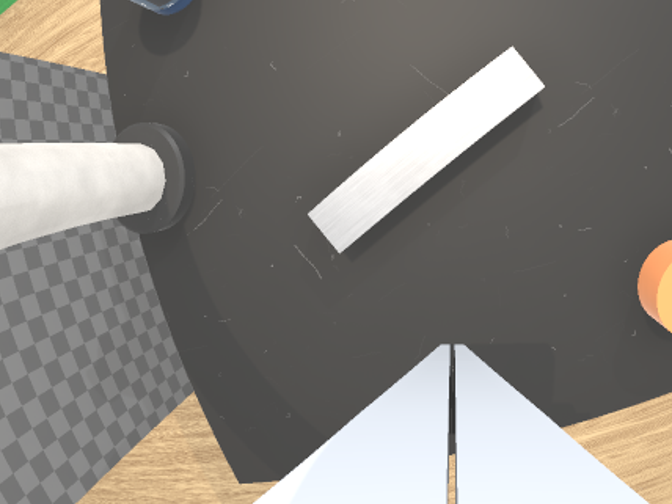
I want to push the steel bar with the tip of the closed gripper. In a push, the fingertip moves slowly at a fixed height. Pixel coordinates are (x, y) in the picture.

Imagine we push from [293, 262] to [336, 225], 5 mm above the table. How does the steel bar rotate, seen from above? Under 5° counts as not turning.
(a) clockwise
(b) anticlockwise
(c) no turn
c
